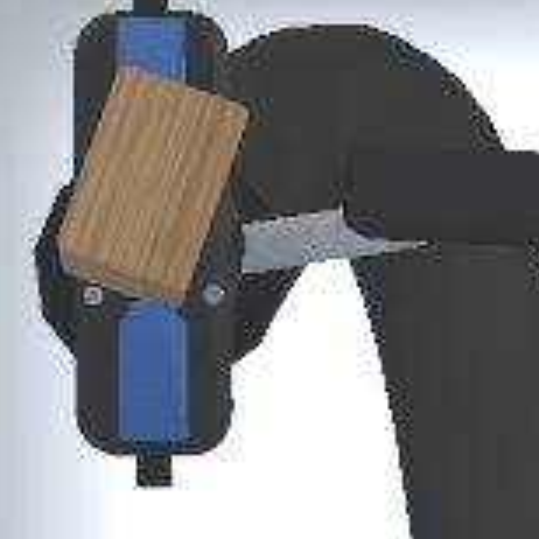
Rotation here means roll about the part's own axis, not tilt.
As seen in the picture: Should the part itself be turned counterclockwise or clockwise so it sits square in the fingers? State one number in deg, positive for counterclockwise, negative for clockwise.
20
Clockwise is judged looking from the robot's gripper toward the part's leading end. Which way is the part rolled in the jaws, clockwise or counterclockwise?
counterclockwise
